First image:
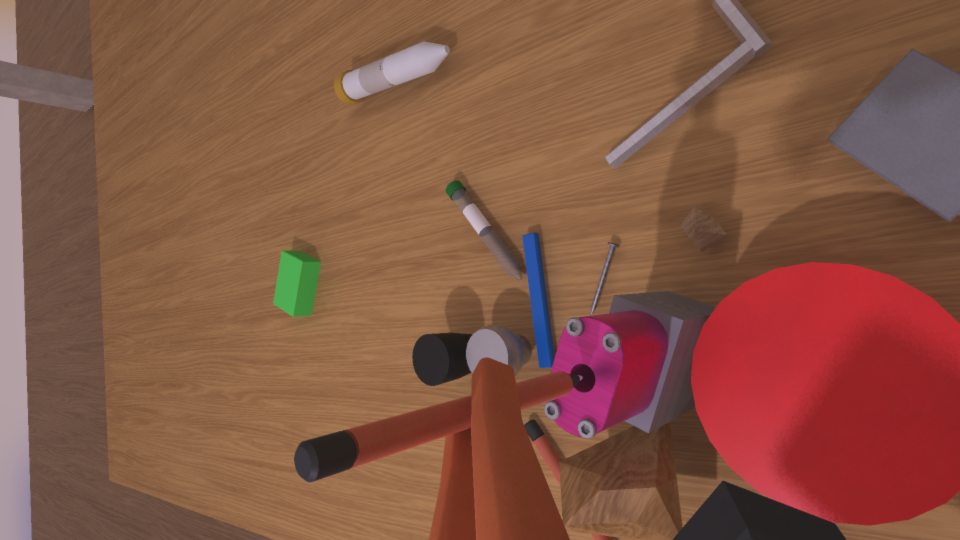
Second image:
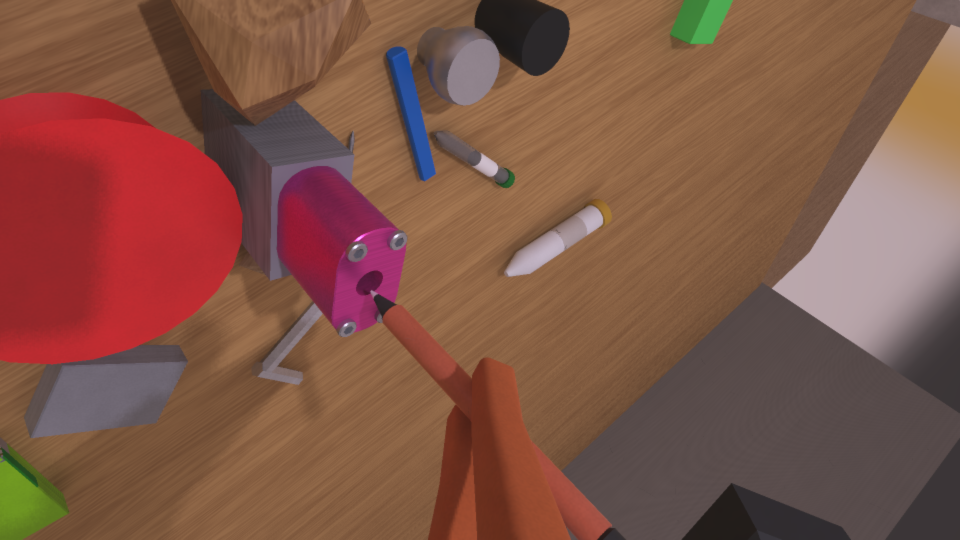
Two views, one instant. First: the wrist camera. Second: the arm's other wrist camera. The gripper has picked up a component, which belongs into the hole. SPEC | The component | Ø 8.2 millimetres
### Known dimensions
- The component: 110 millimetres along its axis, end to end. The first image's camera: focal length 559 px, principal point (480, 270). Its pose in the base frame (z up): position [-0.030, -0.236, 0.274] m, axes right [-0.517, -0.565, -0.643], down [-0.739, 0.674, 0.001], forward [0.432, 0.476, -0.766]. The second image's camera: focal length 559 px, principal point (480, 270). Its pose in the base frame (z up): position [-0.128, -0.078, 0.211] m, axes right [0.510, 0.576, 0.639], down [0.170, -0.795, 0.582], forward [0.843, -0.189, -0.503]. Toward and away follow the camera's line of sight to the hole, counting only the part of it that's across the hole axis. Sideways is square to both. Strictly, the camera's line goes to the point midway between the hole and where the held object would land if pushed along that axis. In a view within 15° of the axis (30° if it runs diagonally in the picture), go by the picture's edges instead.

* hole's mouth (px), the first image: (582, 378)
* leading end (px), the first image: (581, 377)
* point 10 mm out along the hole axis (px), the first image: (567, 382)
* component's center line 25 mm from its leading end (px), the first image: (541, 389)
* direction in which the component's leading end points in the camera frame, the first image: [0.65, -0.01, 0.76]
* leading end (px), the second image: (371, 291)
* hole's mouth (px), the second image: (369, 283)
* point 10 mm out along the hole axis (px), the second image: (386, 301)
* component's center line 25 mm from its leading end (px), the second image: (416, 340)
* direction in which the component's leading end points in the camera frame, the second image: [-0.65, -0.57, 0.51]
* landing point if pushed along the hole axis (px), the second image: (366, 286)
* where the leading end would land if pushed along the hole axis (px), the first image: (585, 376)

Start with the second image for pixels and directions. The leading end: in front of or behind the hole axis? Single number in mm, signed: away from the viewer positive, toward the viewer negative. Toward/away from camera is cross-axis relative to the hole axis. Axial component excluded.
0

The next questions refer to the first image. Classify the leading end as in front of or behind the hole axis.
in front

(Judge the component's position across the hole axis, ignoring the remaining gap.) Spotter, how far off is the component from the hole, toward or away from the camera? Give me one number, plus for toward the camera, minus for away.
+1 mm

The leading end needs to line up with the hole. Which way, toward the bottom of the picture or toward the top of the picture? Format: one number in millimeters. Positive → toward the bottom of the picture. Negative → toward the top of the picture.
0

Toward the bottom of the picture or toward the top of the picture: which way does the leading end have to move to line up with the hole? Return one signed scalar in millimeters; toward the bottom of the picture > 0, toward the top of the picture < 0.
0
